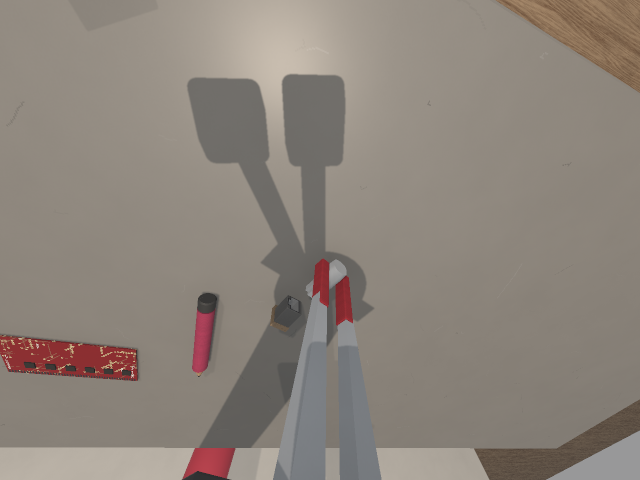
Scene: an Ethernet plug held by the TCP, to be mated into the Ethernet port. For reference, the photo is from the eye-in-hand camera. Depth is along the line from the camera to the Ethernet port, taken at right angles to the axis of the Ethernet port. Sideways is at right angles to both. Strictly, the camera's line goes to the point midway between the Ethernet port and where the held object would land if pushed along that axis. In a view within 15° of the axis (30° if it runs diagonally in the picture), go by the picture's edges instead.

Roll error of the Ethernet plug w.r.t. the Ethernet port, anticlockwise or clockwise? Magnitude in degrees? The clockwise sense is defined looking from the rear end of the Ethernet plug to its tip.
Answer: 4° clockwise
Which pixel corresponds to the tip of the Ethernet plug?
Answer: [311, 291]
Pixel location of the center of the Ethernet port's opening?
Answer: [294, 304]
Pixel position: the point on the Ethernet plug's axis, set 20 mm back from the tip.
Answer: [328, 277]
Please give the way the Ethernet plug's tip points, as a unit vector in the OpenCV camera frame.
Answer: [-0.68, 0.63, 0.38]
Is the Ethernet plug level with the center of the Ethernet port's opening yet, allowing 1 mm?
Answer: No
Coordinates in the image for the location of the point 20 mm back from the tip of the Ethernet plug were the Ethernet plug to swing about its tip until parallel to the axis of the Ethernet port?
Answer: [327, 275]
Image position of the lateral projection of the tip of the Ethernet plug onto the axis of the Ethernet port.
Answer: [308, 290]
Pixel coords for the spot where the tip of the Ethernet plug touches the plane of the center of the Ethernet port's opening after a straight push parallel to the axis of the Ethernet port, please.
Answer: [297, 305]
